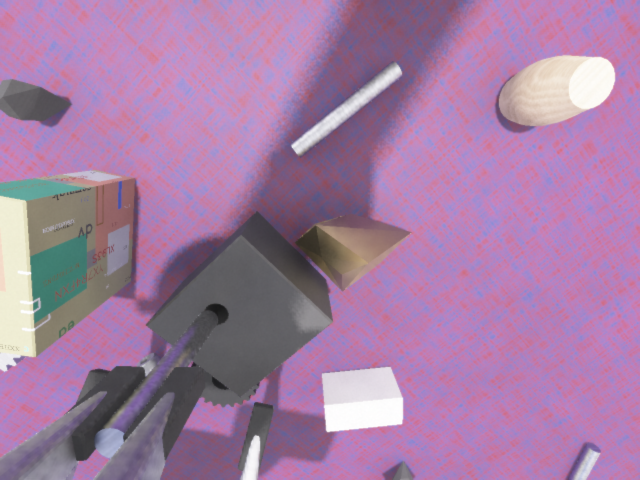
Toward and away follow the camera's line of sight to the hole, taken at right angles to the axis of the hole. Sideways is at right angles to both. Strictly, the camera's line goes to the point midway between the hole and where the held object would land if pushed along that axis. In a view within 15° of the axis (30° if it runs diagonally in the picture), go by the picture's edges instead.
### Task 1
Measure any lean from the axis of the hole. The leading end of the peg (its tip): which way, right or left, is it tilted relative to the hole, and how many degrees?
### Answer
Right, 5°
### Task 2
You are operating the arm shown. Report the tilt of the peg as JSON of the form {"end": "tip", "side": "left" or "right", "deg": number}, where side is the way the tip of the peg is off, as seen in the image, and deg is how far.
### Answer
{"end": "tip", "side": "right", "deg": 5}
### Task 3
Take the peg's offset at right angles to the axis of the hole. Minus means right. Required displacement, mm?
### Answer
-2.0 mm
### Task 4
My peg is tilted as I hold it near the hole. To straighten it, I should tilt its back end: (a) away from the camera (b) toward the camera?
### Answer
a
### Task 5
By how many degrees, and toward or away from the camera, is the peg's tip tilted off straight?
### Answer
3 degrees, away from the camera.
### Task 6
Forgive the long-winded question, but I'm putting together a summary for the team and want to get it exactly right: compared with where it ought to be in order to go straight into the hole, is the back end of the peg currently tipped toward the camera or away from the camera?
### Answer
Toward
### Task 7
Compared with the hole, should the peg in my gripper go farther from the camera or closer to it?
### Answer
It should go closer to the camera.
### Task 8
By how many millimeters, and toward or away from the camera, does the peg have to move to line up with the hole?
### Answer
2.2 mm toward the camera.
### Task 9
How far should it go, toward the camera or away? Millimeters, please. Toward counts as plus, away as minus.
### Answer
+2.2 mm
